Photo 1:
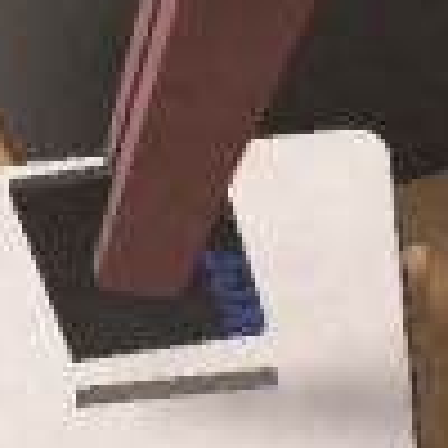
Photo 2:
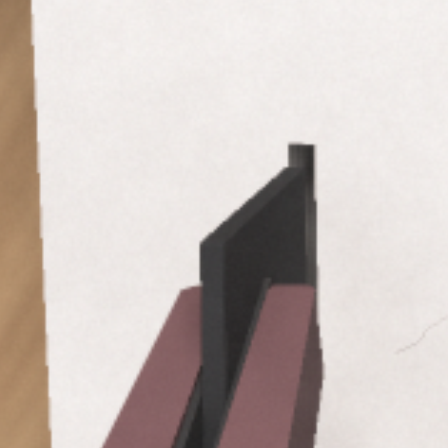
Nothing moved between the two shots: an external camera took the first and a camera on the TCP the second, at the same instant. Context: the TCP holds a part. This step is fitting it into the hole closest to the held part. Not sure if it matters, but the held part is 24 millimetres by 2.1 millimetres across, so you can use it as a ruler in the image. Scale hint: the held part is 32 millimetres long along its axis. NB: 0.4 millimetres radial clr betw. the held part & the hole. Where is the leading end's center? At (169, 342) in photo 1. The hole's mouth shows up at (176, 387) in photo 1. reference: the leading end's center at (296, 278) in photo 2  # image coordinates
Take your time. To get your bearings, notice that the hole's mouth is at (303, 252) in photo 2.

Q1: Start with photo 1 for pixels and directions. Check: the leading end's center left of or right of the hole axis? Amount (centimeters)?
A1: right, 0.04 cm
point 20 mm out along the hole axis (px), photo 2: (253, 319)
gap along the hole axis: 0.76 cm
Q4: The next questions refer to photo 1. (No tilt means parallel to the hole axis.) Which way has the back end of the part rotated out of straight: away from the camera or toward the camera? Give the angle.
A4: Away from the camera, 3°
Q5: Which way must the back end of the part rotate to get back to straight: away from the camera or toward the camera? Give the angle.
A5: Toward the camera, 3°
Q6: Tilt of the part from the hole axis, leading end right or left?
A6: right
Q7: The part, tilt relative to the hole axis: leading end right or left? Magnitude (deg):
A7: right, 4 degrees
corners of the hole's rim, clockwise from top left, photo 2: (288, 143), (314, 144), (319, 358), (293, 358)
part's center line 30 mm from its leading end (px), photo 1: (115, 180)
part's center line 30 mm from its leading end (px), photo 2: (219, 377)
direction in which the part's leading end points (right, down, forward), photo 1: [0.17, 0.48, 0.86]
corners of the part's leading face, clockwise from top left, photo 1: (72, 350), (266, 321), (267, 334), (72, 364)
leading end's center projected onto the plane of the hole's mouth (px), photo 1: (177, 379)
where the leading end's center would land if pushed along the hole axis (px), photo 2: (313, 254)
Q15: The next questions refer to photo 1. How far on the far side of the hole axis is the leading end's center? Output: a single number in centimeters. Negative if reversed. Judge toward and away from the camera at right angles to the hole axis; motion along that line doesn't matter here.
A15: 0.11
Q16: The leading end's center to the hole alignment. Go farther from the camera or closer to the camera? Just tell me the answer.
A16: closer
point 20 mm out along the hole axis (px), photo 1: (153, 287)
